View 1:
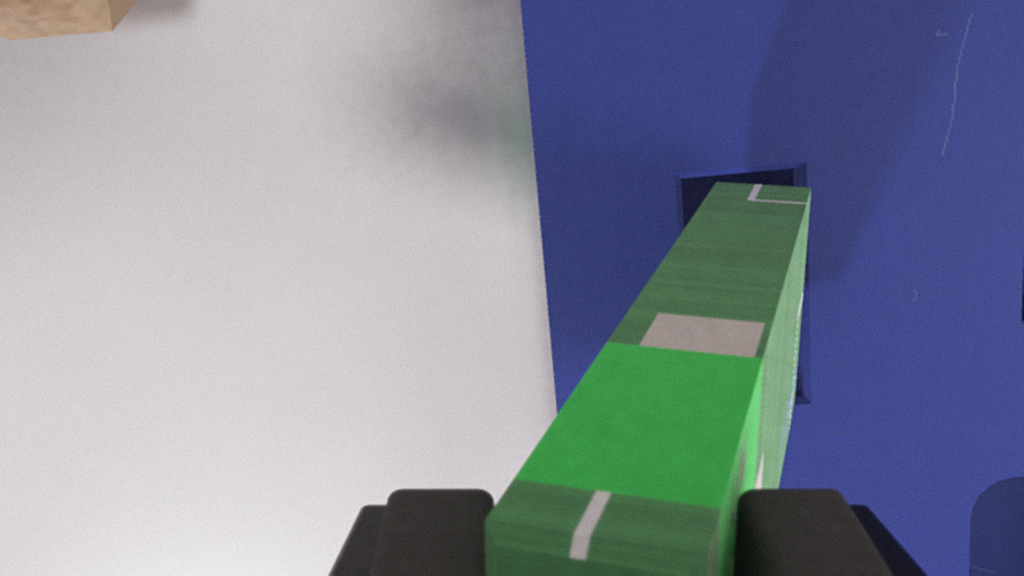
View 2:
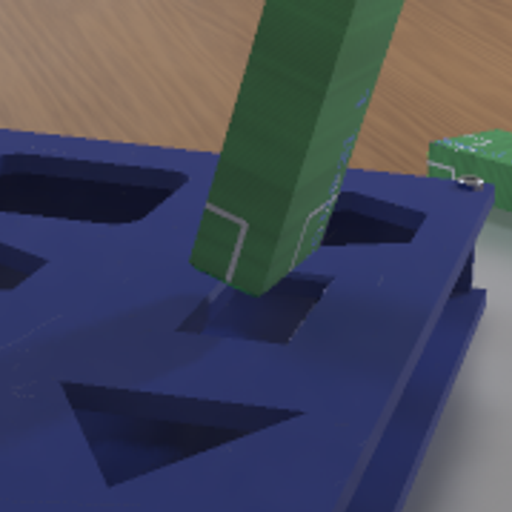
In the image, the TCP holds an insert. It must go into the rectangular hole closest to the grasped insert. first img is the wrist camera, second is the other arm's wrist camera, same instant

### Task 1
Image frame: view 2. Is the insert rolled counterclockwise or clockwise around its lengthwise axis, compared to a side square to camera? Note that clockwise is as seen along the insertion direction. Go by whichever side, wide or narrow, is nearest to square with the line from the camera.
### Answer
Clockwise
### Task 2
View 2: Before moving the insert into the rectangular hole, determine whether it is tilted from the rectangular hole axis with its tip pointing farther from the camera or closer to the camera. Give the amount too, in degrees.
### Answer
5 degrees farther
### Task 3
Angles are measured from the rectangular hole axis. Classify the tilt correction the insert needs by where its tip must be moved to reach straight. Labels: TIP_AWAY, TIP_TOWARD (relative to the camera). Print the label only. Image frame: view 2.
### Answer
TIP_TOWARD
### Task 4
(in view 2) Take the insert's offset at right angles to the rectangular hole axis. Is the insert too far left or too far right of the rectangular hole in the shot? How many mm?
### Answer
Left, 1 mm
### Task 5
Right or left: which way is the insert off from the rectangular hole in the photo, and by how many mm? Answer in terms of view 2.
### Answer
Left, 1 mm
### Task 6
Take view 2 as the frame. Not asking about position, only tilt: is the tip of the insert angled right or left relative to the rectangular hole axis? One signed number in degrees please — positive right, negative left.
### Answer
-17
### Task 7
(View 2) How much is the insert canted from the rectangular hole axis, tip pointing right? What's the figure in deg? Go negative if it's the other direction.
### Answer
-17
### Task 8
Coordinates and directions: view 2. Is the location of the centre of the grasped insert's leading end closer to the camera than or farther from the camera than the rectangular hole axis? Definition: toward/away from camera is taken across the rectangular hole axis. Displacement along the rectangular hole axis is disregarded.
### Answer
Closer
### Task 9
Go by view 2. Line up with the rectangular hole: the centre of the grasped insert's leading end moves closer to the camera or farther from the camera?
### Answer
Farther
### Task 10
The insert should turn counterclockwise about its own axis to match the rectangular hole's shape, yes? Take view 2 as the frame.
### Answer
Yes
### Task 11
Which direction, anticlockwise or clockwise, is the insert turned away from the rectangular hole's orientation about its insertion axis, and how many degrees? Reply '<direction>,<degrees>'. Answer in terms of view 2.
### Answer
clockwise,5
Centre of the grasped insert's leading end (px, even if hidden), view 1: (756, 292)
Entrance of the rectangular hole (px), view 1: (745, 292)
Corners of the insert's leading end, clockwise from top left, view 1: (723, 187), (803, 192), (788, 393), (713, 385)
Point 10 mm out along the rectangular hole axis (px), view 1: (758, 311)
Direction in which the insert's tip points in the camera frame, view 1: [0.30, -0.28, 0.91]
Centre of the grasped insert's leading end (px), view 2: (256, 259)
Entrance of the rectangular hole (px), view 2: (259, 302)
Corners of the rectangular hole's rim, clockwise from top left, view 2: (239, 266), (330, 277), (283, 342), (181, 329)
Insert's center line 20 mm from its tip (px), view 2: (289, 154)
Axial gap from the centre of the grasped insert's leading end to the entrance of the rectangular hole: 9 mm
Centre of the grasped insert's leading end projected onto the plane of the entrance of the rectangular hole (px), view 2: (256, 306)
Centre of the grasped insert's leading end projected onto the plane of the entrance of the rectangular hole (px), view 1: (745, 276)
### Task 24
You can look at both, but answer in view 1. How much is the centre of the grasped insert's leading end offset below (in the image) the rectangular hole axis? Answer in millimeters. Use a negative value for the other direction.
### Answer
-3
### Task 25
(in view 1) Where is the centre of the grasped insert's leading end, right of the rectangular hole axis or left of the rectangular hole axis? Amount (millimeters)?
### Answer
0 mm
